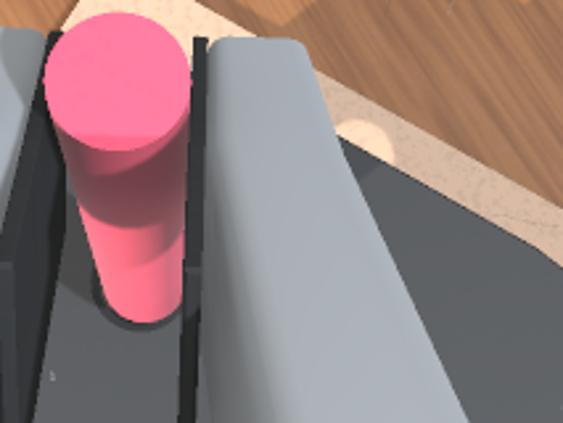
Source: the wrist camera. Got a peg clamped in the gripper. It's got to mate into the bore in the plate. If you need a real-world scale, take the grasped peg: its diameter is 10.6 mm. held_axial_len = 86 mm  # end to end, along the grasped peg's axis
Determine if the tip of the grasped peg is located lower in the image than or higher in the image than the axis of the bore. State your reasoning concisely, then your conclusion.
Leading end at (145, 281), bore at (141, 281)
Gap along the axis ≈ 9.9 mm
Pushed straight in, it lands at (147, 293)
Its miss has a component of 11.8 px toward the bottom of the picture
Scale that way ≈ 7.42 px/mm
Offset = 11.8 / 7.42 = 1.6 mm
So: Lower

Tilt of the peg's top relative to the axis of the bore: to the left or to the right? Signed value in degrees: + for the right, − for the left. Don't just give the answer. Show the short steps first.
Leading end at (145, 281)
50 mm back along its center line: (133, 191)
If it were straight, that would be at (131, 195)
The difference has a component of 1.5 px to the right
At about 10.55 px/mm, that's 1.5 / 10.55 = 0.1 mm
Its top leans asin(0.1 / 50) = 0° that way
So: 0

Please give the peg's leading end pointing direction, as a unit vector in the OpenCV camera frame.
[-0.10, 0.28, 0.96]
